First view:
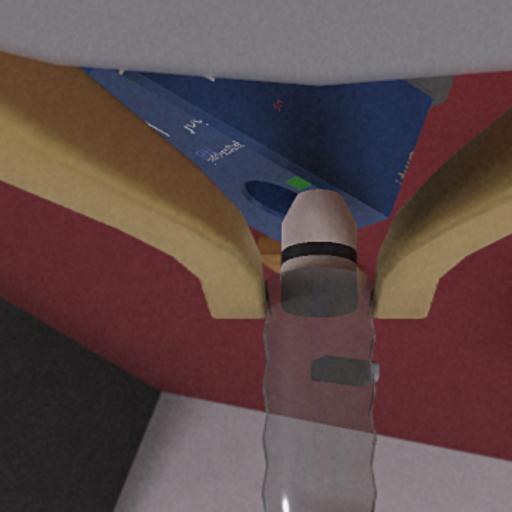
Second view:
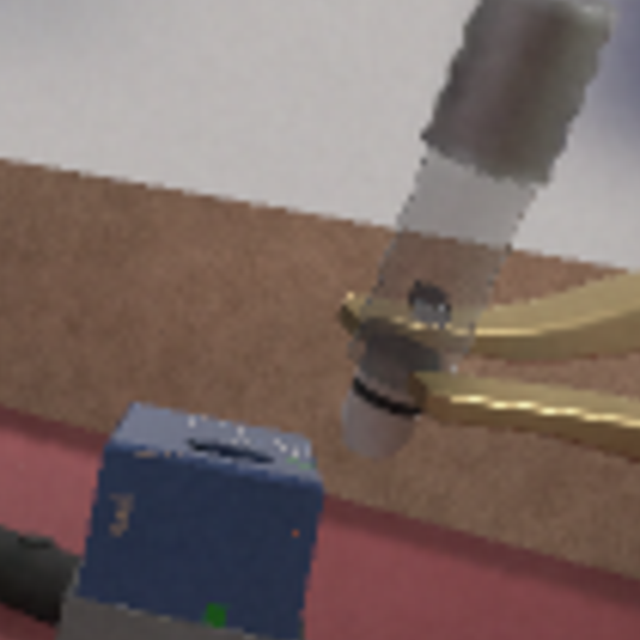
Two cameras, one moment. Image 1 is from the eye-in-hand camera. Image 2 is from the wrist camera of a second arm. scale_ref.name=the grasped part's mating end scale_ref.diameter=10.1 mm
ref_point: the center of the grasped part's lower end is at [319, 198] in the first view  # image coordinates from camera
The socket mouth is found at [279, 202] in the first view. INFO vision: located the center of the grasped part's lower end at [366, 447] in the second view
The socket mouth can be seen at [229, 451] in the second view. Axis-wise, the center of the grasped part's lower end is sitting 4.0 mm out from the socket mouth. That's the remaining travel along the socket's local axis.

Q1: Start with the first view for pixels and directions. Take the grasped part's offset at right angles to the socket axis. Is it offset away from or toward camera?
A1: Toward
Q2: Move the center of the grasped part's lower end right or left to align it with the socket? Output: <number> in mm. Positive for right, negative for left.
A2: -5.0
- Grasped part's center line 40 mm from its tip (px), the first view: [319, 494]
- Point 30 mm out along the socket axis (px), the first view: [207, 385]
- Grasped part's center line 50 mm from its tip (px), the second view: [505, 109]
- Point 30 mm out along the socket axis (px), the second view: [269, 235]
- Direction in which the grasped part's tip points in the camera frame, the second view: [-0.28, 0.89, 0.35]
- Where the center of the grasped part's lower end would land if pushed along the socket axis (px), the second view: [361, 476]
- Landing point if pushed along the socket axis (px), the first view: [329, 172]
